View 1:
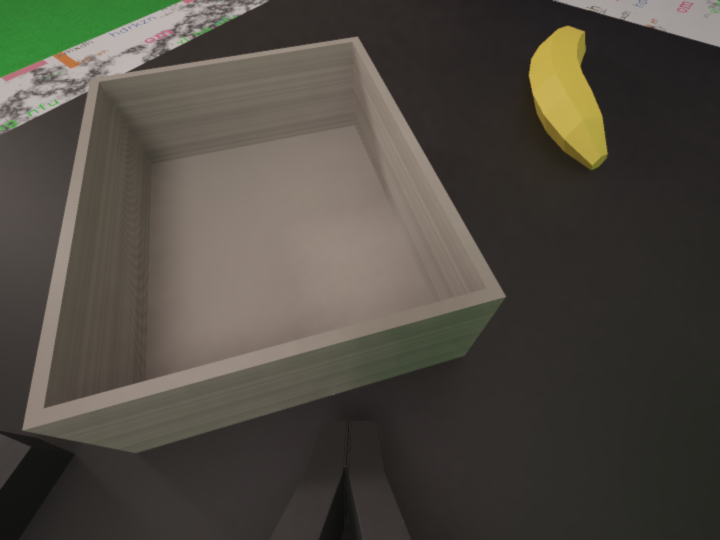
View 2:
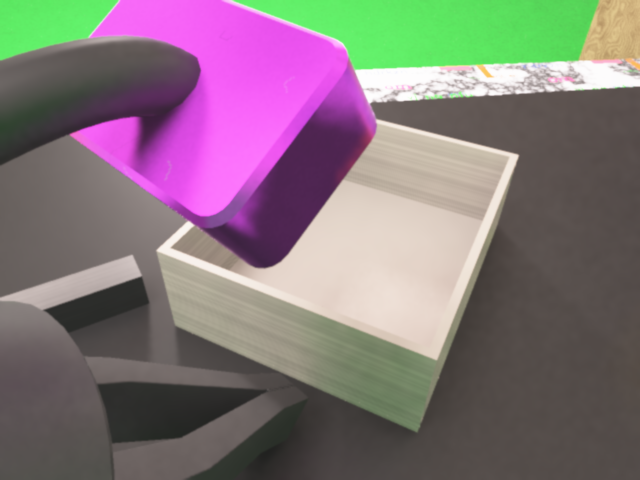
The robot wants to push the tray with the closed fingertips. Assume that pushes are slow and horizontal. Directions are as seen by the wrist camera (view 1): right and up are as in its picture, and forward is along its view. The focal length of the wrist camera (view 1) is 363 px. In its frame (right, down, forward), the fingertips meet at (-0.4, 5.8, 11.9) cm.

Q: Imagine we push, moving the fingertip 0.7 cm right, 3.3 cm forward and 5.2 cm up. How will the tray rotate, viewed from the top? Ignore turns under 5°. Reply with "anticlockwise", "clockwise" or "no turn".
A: anticlockwise

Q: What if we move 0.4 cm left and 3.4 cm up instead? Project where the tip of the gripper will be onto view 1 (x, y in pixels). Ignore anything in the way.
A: (338, 344)

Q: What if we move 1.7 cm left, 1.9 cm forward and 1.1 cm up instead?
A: (306, 393)

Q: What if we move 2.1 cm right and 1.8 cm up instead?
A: (412, 392)

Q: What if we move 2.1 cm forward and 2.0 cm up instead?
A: (350, 367)

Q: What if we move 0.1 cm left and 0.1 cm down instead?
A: (345, 450)
